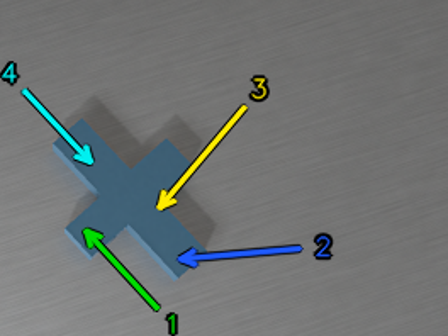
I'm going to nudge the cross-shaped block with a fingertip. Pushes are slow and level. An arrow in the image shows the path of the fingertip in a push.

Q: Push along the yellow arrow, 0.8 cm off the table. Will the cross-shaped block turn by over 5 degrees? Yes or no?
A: Yes
